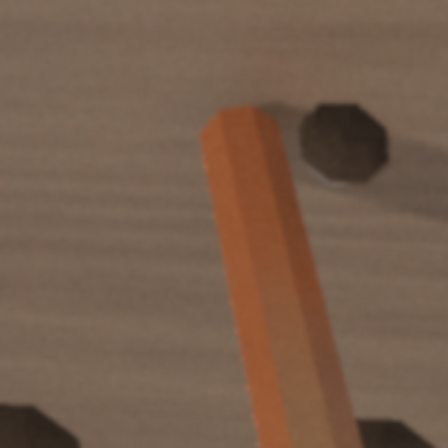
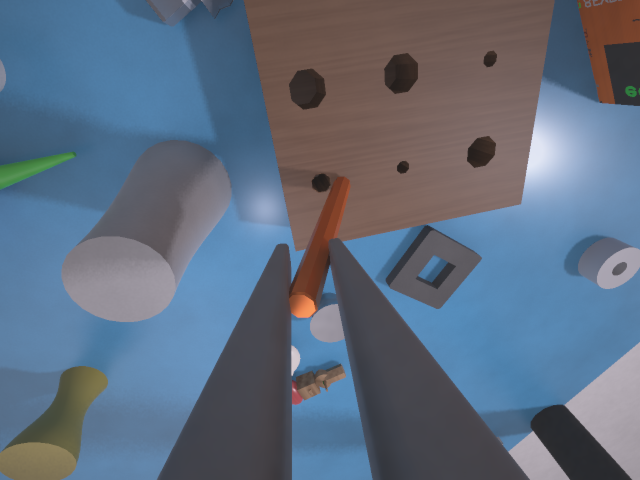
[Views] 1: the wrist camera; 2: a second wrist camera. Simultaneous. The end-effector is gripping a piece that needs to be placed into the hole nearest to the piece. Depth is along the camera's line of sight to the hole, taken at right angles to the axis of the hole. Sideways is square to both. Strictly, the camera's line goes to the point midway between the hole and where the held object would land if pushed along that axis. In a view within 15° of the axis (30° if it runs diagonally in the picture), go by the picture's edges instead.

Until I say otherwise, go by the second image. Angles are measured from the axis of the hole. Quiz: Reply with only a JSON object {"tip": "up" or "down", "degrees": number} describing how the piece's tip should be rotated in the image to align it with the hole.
{"tip": "down", "degrees": 2}
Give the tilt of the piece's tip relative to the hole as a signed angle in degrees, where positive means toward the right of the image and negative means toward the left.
+19°
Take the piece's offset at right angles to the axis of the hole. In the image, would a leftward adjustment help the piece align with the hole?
Yes
